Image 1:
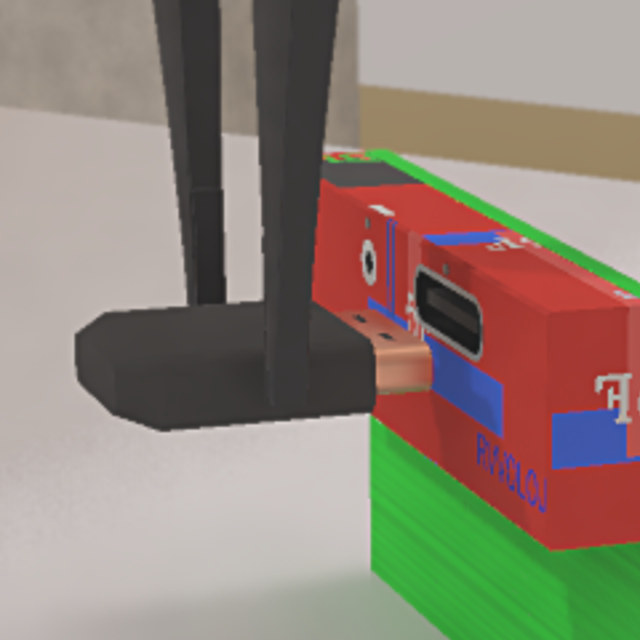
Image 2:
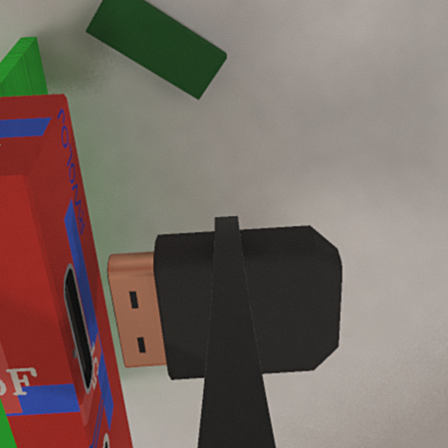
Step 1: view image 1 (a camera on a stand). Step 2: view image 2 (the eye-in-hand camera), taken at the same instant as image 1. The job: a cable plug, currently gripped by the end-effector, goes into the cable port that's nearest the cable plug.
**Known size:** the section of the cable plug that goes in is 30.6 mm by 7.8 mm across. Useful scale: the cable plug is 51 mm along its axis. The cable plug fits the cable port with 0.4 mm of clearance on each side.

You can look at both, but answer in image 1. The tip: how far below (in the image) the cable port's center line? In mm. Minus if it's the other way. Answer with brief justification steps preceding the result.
Tip at (401, 348), cable port at (447, 311)
Gap along the axis ≈ 7.9 mm
Pushed straight in, it lands at (447, 345)
Its miss has a component of 33.3 px down in the image
Scale that way ≈ 6.14 px/mm
Offset = 33.3 / 6.14 = 5.4 mm
Answer: 5.4
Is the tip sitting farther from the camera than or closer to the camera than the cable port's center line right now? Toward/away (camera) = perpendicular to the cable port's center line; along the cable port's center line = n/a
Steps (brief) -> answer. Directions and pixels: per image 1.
Image 1: tip at (401, 348), cable port at (447, 311)
Image 2: tip at (118, 312), cable port at (79, 330)
Let g be the gap along the axis, d the offset away from image 1's camera, and s the offset downward in image 1
s ≈ 5.4 mm
In image 1 it looks 8.0 mm out along the axis: 0.94 g + 0.33 d = 8.0
In image 2 it looks -3.5 mm across the axis (down is positive): 0.57 d - 0.82 s = -3.5
Solving: g = 7.9 mm, d = 1.6 mm
Answer: farther
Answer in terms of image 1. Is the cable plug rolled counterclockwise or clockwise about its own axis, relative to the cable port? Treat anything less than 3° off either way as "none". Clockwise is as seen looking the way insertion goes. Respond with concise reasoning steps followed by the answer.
Across its tip, its midline runs from (401, 325) to (401, 372)
Matched to the cable port, that would run from (401, 325) to (401, 372)
So it's rolled about 0°
Answer: none
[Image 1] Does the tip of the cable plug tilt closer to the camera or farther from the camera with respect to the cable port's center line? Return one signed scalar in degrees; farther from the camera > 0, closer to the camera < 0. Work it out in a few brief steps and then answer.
Tip at (401, 348)
50 mm back along its center line: (98, 373)
If it were straight, that would be at (98, 372)
The difference has a component of 0.5 px closer to the camera
At about 1.45 px/mm, that's 0.5 / 1.45 = 0.3 mm
Its back end leans asin(0.3 / 50) = 0° that way
Answer: 0
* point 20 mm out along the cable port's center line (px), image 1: (330, 320)
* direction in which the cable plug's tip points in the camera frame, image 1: [0.90, -0.12, 0.42]
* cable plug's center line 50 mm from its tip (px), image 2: (334, 299)
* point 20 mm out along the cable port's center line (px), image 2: (169, 325)
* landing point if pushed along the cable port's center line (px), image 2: (83, 314)
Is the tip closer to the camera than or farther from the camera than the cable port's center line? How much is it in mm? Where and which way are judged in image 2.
farther, 4.5 mm
